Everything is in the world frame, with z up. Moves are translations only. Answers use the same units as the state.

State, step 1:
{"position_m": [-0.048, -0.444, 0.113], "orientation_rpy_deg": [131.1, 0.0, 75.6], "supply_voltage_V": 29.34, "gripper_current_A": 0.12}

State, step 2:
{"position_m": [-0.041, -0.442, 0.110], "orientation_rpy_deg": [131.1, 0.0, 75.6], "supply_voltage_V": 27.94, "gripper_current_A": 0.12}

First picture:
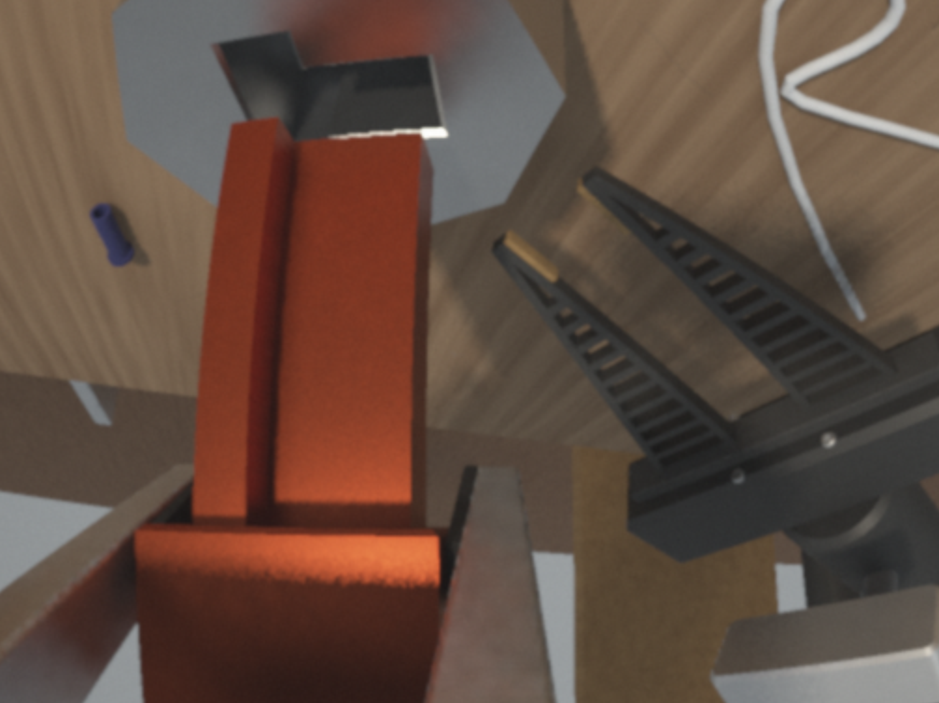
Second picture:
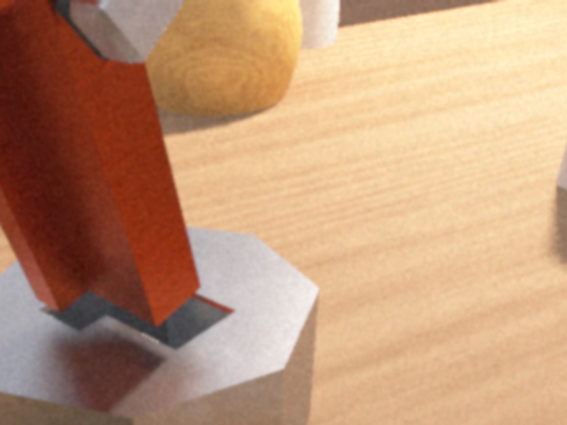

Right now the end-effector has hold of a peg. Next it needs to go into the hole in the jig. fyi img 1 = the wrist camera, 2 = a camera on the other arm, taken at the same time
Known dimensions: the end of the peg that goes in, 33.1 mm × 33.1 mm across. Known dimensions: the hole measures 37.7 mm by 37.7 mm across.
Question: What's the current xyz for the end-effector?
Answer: [-0.041, -0.442, 0.110]

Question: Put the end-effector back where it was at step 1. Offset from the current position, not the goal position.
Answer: [-0.007, -0.002, 0.003]

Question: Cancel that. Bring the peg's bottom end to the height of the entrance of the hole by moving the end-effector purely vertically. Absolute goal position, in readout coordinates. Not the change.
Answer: [-0.041, -0.442, 0.101]
